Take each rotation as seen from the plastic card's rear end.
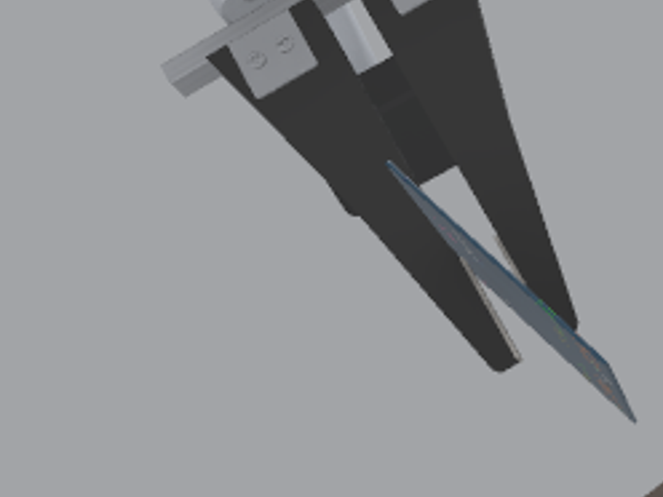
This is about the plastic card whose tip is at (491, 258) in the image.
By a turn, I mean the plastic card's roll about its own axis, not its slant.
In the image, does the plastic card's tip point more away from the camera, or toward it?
toward
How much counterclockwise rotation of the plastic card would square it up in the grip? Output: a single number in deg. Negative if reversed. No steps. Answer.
17
